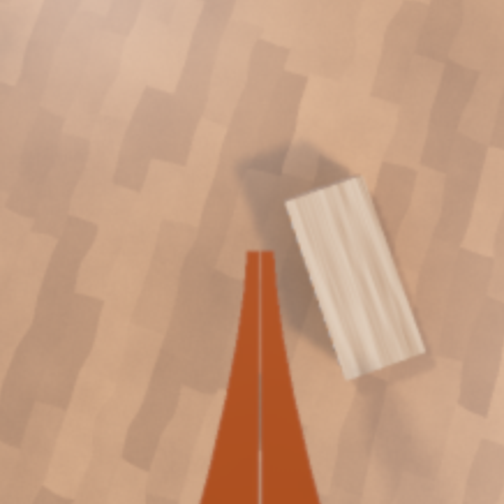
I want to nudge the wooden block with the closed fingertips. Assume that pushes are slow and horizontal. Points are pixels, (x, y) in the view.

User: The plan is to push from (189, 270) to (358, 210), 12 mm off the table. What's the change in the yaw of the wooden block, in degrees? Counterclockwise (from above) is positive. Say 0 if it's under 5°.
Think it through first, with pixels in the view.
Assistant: In the view, it goes mostly right.
The center of mass is at (350, 271).
The push's line passes above the center of mass.
Pushing right, above the center of mass, turns it clockwise.
Answer: -40
